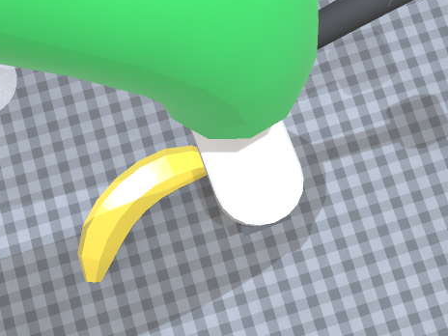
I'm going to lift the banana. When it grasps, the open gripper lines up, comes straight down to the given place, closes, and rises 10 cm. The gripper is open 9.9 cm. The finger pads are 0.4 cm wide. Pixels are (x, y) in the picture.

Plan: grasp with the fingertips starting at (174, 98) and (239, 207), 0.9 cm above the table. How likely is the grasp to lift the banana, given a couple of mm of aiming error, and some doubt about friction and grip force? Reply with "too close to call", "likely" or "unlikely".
too close to call
